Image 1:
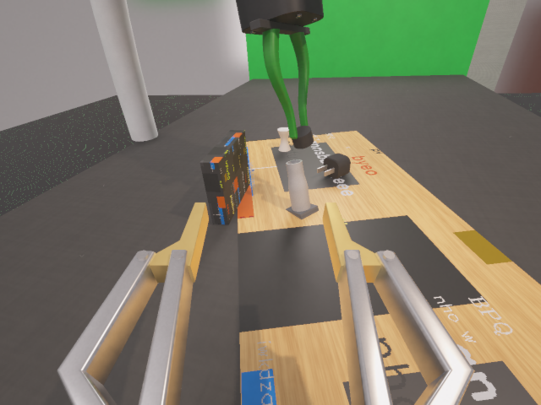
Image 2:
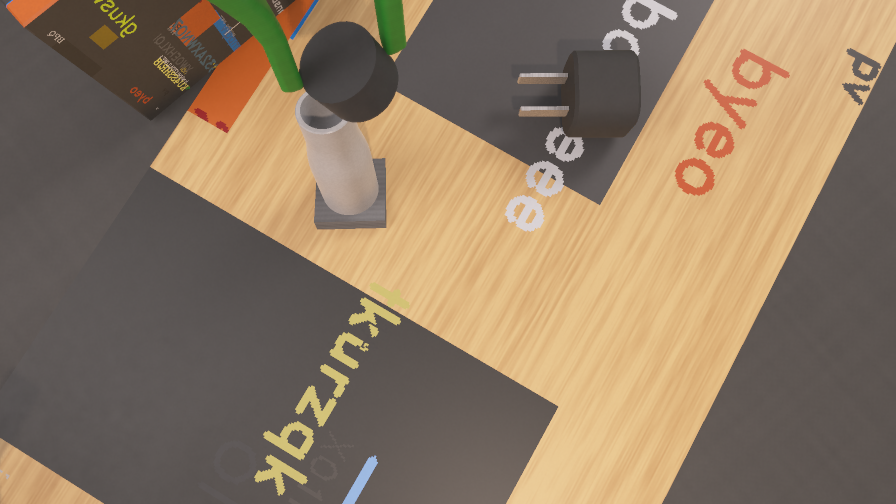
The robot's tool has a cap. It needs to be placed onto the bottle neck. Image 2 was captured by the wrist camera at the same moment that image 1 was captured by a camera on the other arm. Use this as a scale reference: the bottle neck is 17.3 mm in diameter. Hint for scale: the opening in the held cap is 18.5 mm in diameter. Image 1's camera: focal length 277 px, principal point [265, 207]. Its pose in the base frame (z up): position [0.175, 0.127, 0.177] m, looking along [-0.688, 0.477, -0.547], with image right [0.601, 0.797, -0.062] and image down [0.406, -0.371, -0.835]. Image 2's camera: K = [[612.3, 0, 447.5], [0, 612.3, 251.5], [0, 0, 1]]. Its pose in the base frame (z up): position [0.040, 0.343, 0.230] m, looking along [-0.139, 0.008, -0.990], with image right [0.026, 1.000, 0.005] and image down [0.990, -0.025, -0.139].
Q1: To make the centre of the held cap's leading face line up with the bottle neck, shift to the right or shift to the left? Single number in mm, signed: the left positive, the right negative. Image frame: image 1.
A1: +13.1

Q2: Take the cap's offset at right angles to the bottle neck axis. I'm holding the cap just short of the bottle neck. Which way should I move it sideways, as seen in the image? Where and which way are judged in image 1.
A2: Left.

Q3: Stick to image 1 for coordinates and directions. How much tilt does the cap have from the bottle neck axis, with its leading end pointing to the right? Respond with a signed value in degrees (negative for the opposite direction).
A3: +7.3

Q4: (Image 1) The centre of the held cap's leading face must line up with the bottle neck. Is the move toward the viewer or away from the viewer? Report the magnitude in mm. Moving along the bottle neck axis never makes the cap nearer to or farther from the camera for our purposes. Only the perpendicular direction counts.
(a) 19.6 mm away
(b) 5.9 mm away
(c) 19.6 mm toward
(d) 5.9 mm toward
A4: d

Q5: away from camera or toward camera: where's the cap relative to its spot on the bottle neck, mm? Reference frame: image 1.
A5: away from camera, 5.9 mm

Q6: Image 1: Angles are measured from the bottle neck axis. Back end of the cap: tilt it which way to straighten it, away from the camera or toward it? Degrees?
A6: Away from the camera, 20.6°
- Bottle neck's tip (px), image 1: [293, 161]
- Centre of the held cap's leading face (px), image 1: [303, 143]
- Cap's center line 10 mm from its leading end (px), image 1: [301, 134]
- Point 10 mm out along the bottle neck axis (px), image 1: [292, 152]
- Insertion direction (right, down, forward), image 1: [0.19, 0.90, 0.38]
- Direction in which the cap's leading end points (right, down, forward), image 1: [0.33, 0.68, 0.65]
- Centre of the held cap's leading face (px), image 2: [362, 84]
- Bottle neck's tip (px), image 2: [323, 108]
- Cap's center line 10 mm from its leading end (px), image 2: [344, 68]
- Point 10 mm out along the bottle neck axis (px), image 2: [316, 88]
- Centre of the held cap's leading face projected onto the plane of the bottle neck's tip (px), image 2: [369, 118]
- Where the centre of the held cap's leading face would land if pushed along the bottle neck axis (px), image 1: [305, 158]
